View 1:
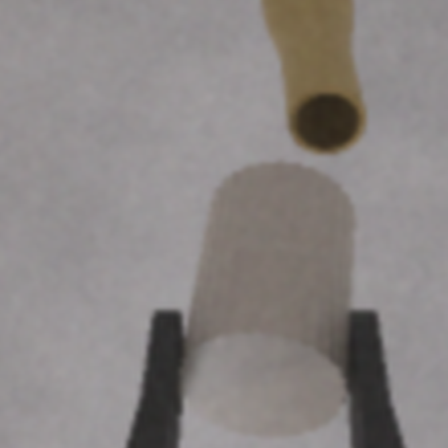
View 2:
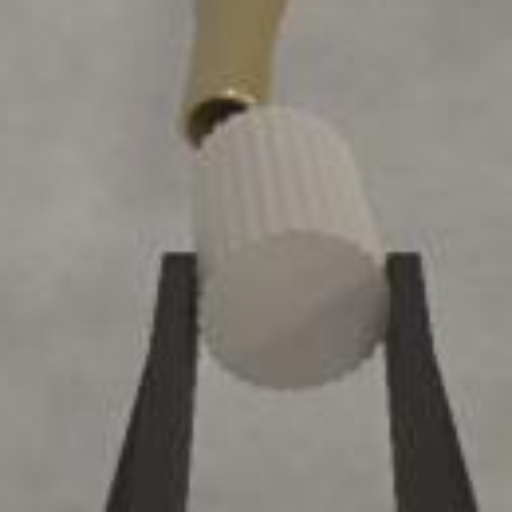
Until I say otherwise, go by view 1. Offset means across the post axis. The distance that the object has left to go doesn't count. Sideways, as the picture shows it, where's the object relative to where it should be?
Too far left
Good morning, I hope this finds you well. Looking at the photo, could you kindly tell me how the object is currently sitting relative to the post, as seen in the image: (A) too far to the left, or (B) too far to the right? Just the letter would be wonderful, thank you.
A
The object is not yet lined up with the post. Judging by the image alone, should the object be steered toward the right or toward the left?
Toward the right
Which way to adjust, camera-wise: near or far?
Near.
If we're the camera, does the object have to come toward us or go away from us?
toward us
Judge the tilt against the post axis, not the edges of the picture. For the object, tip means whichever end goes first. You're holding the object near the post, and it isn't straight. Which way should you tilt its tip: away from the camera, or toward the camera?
away
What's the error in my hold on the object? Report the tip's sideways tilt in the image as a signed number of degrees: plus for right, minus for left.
9°
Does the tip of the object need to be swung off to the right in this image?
No.
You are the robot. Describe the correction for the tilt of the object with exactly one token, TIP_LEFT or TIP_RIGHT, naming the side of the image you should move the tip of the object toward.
TIP_LEFT
